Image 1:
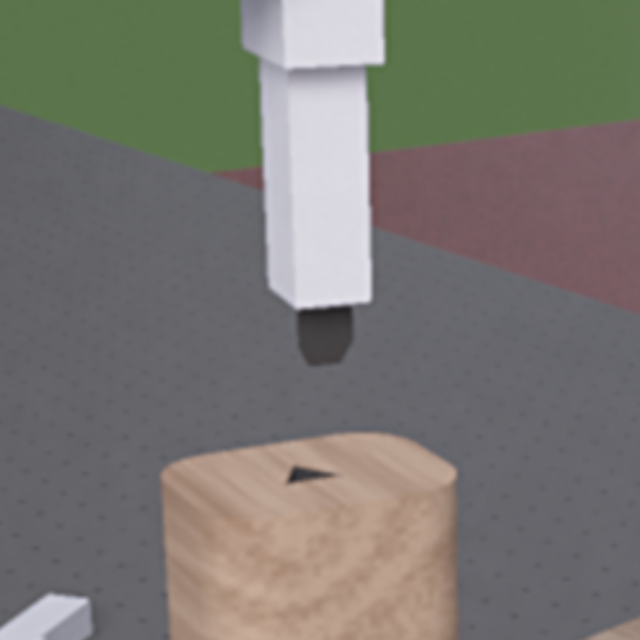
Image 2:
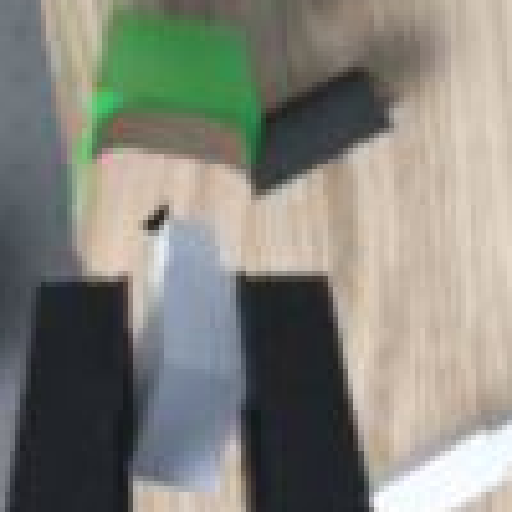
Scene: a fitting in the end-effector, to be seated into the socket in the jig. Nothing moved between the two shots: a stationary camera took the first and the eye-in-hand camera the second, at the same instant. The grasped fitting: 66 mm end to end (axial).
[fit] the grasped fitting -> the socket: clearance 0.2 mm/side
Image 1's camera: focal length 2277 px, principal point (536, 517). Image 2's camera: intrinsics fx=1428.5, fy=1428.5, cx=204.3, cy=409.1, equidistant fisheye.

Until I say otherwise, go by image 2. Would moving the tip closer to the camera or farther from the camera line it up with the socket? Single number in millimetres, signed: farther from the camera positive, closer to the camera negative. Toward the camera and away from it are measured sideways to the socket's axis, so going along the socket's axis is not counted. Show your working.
Image 2: tip at (182, 234), socket at (161, 222)
Image 1: tip at (321, 363), socket at (307, 474)
Let g be the gap along the axis, d the offset away from image 2's camera, and s the offset to the right in image 2
s ≈ 3.3 mm
In image 2 it looks 1.9 mm out along the axis: 0.32 g + 0.95 d - 0.02 s = 1.9
In image 1 it looks 11.4 mm out along the axis: 0.95 g - 0.26 d + 0.17 s = 11.4
Solving: g = 11.0 mm, d = -1.6 mm
Answer: 1.6

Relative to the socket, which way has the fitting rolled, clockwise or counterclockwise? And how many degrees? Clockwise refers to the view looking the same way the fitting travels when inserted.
Clockwise, 6°

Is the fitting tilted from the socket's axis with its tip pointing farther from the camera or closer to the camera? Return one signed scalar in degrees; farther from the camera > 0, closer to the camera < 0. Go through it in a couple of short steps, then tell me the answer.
If it were straight, the fitting would be seen about 19° from end-on
It's seen about 19° from end-on
Its tail end leans 19 - 19 = 0°
Answer: 0
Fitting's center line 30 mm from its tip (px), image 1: (312, 68)
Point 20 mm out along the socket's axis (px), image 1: (300, 285)
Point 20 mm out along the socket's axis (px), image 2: (160, 265)
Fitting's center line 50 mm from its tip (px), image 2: (185, 369)
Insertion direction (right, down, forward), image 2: [-0.02, -0.44, 0.90]
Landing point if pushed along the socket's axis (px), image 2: (181, 212)
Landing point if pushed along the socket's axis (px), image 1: (324, 464)

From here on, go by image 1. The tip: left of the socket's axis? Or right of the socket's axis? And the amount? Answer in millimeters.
Right, 1.8 mm
